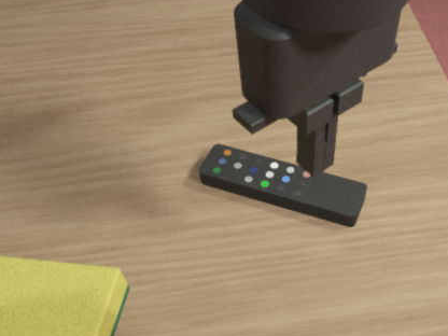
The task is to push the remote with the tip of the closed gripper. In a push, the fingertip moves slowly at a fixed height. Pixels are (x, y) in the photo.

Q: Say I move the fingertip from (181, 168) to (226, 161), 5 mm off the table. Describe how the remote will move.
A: It slides, and turns clockwise by about 10° (seen from above).
